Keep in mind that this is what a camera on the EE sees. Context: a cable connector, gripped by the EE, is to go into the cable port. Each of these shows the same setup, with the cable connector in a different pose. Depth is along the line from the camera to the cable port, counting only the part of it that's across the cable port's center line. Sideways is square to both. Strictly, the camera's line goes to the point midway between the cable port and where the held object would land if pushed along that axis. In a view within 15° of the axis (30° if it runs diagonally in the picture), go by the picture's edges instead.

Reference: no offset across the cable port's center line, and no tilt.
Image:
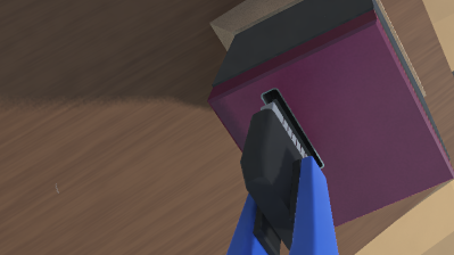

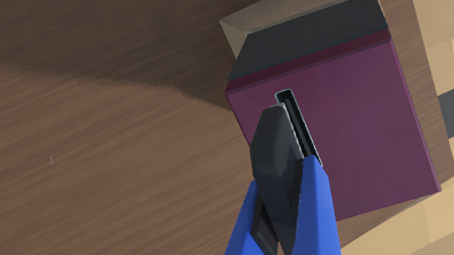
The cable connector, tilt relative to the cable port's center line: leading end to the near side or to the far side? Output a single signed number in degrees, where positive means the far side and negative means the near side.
4.0

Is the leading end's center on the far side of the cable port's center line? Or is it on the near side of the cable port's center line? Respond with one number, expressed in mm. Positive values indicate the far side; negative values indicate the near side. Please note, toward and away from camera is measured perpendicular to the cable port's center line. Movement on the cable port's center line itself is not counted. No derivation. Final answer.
-4.4

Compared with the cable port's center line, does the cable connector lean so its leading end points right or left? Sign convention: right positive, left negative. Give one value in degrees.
1.4

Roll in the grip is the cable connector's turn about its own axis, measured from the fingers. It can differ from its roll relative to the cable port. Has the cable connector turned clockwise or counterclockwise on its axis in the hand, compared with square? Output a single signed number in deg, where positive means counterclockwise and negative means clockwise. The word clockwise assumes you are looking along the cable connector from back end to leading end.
-9.6

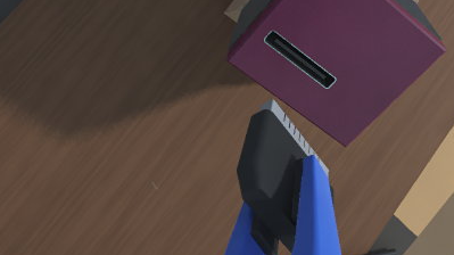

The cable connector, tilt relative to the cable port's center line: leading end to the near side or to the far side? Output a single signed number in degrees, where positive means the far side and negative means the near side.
-5.1

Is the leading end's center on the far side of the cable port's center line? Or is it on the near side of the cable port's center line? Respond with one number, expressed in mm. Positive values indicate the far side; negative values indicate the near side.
5.2

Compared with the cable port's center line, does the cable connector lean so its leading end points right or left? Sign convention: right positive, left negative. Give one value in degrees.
4.1

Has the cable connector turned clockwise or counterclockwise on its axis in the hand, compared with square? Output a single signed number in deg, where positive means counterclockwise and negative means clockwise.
4.3

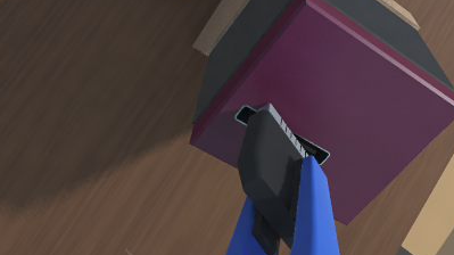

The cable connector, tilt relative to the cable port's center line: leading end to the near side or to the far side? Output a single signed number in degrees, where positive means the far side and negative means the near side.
5.1

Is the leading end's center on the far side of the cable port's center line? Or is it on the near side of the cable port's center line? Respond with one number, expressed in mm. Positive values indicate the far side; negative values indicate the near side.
1.8

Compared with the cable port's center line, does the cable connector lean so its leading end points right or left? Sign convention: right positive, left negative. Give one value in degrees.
4.9

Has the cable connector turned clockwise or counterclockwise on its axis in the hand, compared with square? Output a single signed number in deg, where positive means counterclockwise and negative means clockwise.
3.8

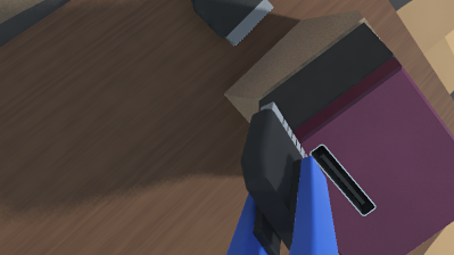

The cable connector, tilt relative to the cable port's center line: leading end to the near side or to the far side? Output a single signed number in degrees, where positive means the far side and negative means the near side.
-4.0

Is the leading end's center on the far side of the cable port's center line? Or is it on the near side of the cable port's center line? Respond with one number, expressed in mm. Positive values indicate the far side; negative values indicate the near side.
-25.5

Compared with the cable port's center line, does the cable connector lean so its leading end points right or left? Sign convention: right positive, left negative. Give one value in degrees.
7.9

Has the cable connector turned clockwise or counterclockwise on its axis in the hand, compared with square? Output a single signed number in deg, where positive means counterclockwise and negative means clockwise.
0.0

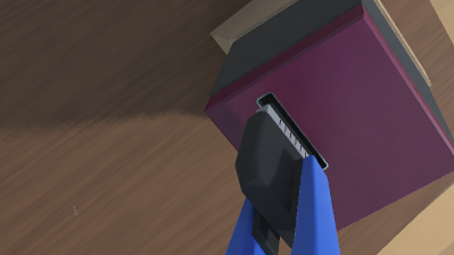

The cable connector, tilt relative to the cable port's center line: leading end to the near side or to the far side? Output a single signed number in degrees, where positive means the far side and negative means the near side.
0.2

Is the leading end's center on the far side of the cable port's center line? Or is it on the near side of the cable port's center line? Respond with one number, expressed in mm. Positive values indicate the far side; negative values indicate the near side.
0.0

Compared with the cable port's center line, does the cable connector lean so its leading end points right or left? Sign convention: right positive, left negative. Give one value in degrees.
0.1

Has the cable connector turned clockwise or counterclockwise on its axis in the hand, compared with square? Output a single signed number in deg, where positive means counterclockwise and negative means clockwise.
5.9

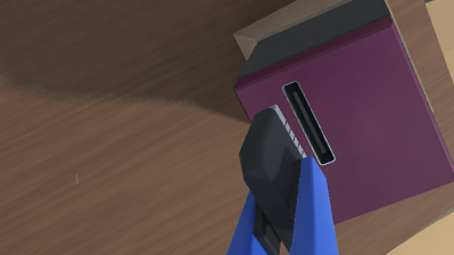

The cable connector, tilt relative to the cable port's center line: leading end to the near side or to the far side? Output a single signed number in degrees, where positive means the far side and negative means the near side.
0.0

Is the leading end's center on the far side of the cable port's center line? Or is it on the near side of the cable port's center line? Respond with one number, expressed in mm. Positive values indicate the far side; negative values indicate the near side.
-0.4

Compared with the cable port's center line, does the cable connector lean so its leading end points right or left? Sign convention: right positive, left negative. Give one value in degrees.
0.0

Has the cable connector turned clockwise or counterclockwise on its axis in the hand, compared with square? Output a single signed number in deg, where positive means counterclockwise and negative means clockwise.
0.0

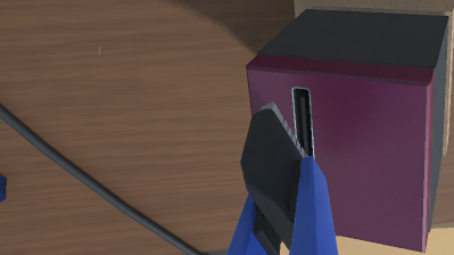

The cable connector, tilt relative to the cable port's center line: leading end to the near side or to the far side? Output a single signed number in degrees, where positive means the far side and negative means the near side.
10.2

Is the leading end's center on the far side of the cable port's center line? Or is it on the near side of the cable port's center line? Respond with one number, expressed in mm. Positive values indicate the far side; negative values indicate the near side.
-2.0

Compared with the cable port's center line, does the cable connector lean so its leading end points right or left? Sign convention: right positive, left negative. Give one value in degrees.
-15.4

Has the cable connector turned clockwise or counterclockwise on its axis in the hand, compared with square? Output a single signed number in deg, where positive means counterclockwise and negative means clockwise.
0.0
